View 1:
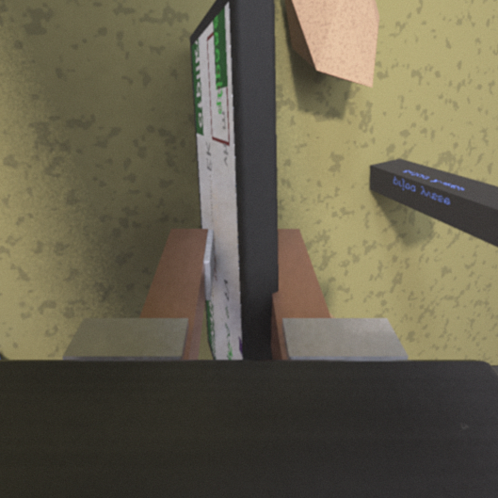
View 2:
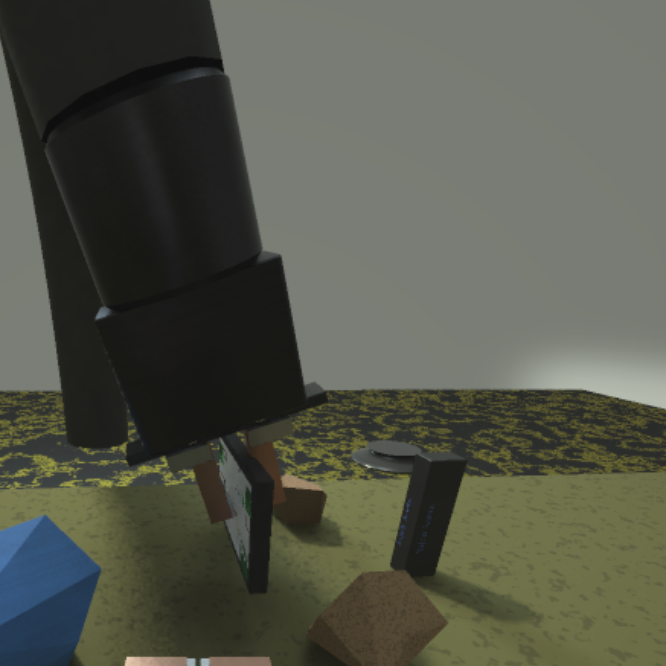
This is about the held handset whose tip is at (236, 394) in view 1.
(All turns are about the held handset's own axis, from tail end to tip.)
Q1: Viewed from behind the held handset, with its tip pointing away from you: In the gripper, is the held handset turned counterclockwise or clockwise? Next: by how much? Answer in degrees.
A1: 18 degrees counterclockwise
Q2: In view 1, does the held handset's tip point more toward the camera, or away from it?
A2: Away
